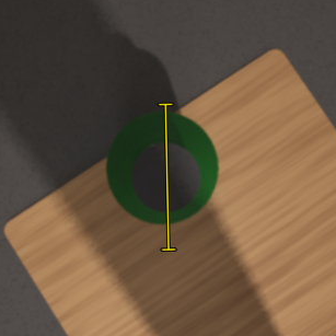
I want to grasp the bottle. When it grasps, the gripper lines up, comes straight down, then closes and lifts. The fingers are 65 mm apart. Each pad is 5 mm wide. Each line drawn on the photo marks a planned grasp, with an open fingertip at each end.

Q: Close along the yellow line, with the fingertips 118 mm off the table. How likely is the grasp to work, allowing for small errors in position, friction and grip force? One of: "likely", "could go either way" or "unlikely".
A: likely
